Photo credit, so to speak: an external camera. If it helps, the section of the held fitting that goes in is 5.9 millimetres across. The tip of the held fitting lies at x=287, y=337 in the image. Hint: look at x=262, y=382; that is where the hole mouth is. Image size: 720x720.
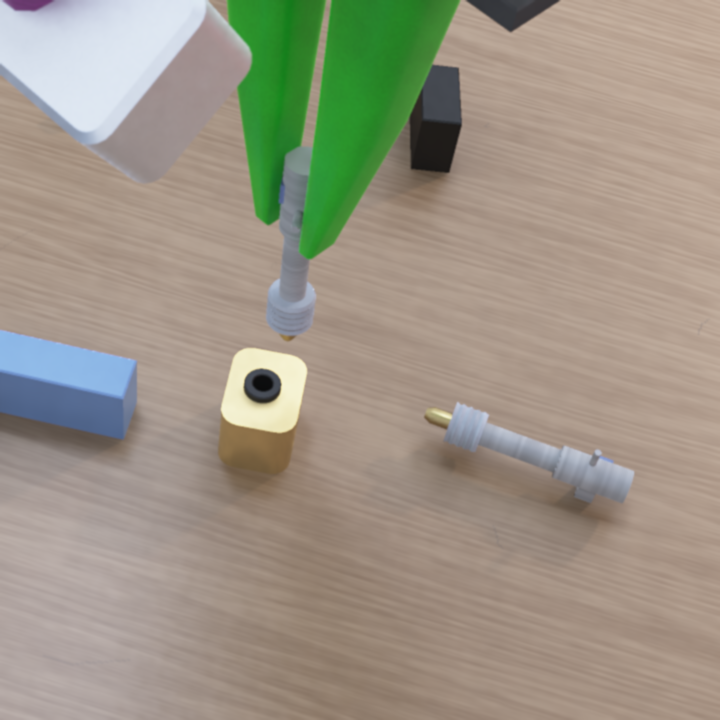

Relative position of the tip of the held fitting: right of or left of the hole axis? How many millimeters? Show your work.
Tip at x=287, y=337, hole at x=262, y=382
Gap along the axis ≈ 25.1 mm
Pushed straight in, it lands at x=280, y=384
Its miss has a component of 17.6 px right
Scale that way ≈ 3.09 px/mm
Offset = 17.6 / 3.09 = 5.7 mm
Answer: right, 5.7 mm
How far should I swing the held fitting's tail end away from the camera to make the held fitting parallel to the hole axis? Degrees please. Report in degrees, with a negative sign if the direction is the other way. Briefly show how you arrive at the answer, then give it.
If it were straight, the held fitting would be seen about 38° from end-on
It's seen about 41° from end-on
Its tail end leans 41 - 38 = 3° away from the camera, so its tip points towards the camera
Answer: -3
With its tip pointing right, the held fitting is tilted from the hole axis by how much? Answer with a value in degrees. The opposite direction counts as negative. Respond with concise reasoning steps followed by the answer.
Tip at x=287, y=337
50 mm back along its center line: x=300, y=220
If it were straight, that would be at x=303, y=227
The difference has a component of 4.6 px left
At about 3.58 px/mm, that's 4.6 / 3.58 = 1.3 mm
Its tail end leans asin(1.3 / 50) = 1° that way, so its tip points right
Answer: 1
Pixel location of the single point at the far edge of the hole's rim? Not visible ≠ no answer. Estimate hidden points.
x=264, y=374
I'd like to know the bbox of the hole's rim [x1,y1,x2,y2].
[252, 374, 273, 391]
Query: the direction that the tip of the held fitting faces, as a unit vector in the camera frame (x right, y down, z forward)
[-0.11, 0.64, 0.76]
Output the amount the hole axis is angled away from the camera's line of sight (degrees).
36°
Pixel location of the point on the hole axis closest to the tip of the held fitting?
x=269, y=335
